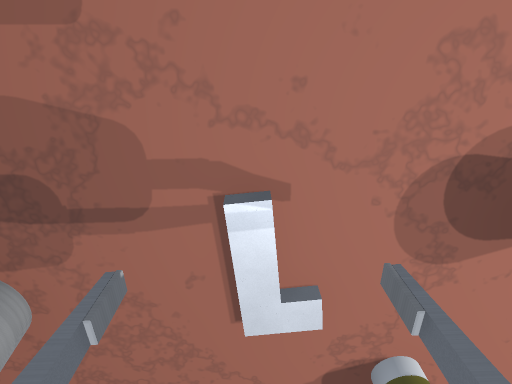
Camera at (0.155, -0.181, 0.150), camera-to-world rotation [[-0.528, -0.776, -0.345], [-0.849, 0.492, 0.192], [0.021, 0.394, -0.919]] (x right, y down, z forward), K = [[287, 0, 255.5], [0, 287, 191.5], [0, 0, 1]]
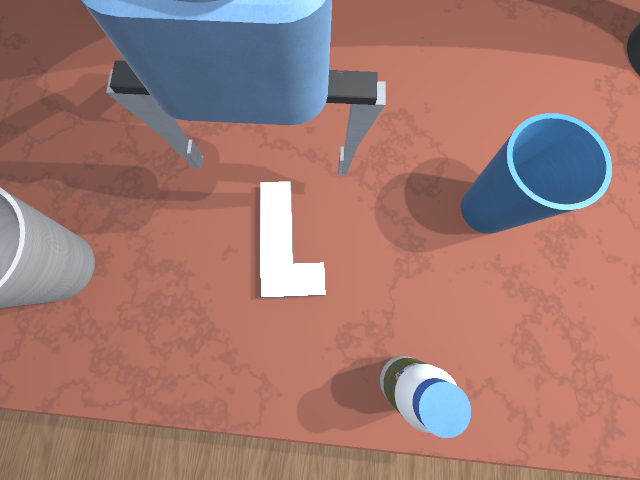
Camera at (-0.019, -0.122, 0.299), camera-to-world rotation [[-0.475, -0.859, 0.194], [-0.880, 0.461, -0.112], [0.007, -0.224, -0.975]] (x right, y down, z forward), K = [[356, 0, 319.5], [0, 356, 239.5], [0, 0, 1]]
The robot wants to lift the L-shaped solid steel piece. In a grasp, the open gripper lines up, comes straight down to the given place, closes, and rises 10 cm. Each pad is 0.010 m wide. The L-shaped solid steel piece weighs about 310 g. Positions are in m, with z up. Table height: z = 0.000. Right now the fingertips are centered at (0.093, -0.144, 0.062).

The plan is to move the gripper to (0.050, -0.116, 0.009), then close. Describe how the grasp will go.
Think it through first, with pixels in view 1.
Open fingertips: (172, 287) and (329, 282)
Their height above the table: 0.009 m
Way in: clear.
The fingers overlap it by 0.003 m from their tips.
Width at the pads: 0.025 m
Once gripped, the pads press on it head-on.
Weight: about 310 g
Center of mass: (266, 277), 0.005 m horizontally from the middle of where it's gripped
The pads can hold that.
Answer: It's held firmly, and lifts cleanly.

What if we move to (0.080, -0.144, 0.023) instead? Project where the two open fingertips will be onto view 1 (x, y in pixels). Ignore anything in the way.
(171, 244) and (358, 240)

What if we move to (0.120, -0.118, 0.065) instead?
(14, 264) and (288, 257)
